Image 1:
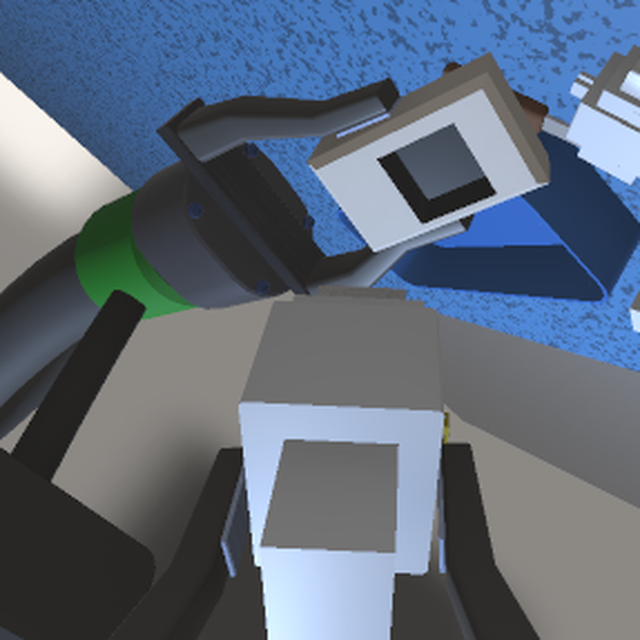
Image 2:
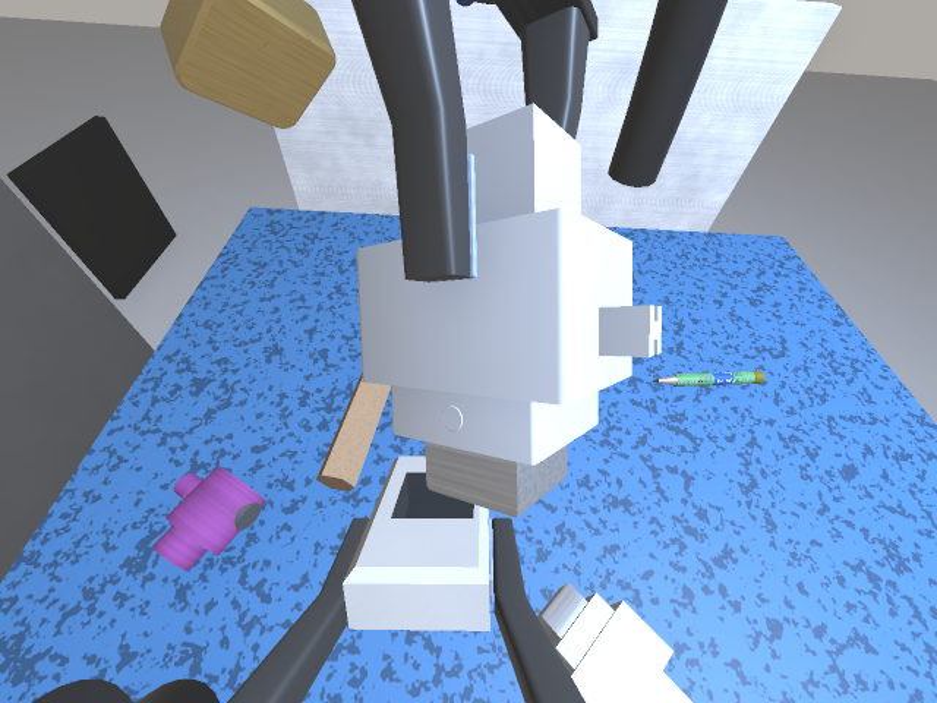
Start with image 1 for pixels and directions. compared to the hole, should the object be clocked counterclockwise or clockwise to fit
counterclockwise

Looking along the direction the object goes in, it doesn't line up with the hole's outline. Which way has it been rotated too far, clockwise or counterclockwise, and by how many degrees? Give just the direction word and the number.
clockwise 34

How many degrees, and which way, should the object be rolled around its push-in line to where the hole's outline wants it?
34° counterclockwise.

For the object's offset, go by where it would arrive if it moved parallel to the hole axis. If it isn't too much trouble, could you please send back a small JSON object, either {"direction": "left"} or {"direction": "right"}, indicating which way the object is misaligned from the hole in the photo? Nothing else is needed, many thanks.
{"direction": "left"}

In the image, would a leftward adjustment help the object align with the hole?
No

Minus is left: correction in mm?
8 mm

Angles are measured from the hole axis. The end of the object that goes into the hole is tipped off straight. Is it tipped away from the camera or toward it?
away

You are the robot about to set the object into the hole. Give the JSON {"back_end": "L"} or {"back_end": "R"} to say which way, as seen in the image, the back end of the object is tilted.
{"back_end": "R"}

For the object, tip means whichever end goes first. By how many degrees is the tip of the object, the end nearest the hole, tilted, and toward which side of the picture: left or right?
8° to the left

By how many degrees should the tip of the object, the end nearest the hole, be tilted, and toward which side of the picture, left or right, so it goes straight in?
8° to the right

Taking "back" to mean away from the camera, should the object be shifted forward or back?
forward

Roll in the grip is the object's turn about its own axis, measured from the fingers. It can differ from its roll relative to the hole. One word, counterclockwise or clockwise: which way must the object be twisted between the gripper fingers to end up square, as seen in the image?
counterclockwise
